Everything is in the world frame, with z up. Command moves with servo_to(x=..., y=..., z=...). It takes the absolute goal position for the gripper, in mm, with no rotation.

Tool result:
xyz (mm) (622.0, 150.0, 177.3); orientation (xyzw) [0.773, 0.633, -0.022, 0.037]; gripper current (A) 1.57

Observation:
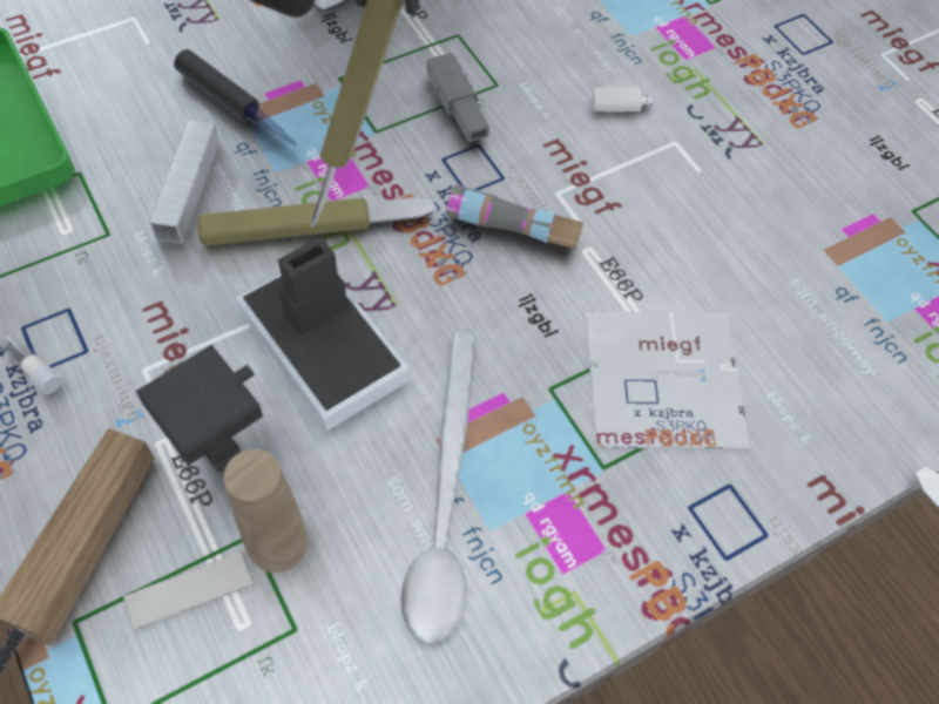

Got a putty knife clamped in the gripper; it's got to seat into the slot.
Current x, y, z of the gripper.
(622.0, 150.0, 177.3)
